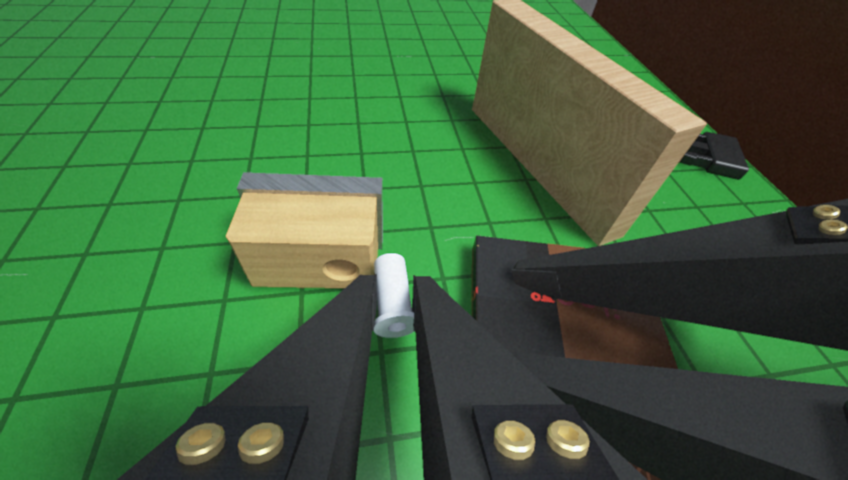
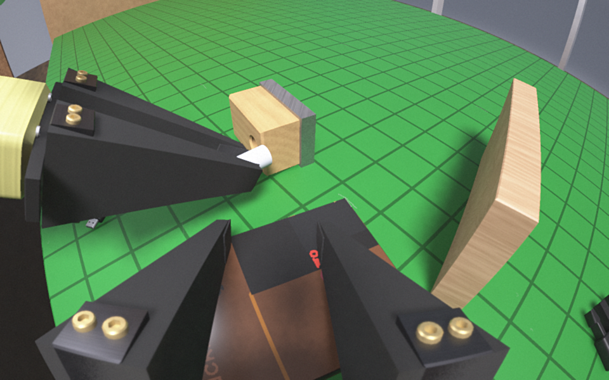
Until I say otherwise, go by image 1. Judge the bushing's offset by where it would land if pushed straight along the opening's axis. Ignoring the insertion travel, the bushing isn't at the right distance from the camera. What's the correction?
Move it farther from the camera.
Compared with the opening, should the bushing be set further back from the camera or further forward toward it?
Further back
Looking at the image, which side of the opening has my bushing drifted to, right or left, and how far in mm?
Right, 20.5 mm
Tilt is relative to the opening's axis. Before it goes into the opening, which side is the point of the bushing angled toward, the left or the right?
It's angled toward the left.
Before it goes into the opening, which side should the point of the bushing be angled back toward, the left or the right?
It should be angled back toward the right.
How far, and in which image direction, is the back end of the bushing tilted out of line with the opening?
7° to the right
